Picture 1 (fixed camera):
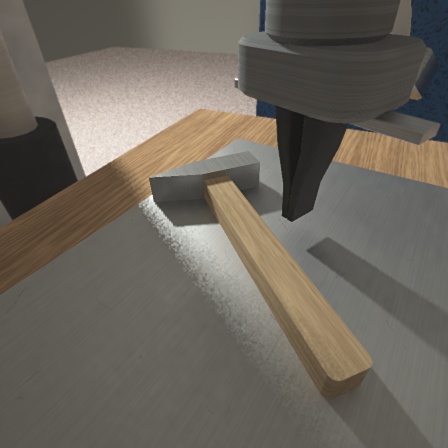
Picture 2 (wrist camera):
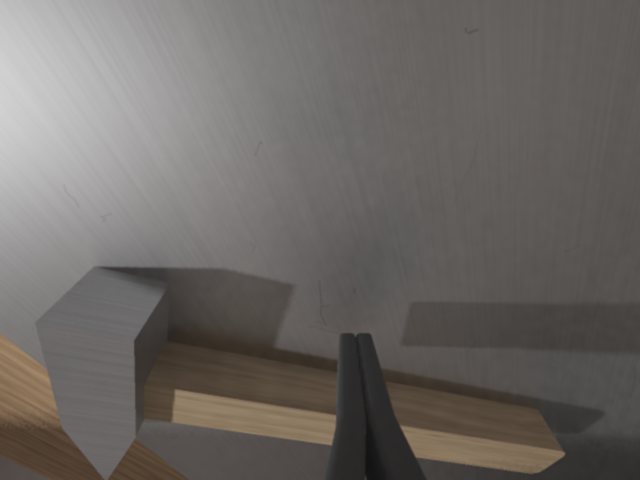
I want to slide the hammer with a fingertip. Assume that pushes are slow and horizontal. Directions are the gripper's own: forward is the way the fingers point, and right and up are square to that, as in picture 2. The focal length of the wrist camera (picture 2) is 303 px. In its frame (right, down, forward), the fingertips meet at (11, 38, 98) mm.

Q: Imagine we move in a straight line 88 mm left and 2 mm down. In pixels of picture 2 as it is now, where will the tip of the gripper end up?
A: (82, 362)

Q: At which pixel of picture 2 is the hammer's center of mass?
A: (148, 380)

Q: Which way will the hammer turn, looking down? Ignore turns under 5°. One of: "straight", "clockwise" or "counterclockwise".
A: counterclockwise

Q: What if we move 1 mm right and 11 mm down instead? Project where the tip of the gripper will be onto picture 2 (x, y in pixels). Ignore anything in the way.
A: (353, 378)

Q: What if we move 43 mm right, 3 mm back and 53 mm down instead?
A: (450, 446)
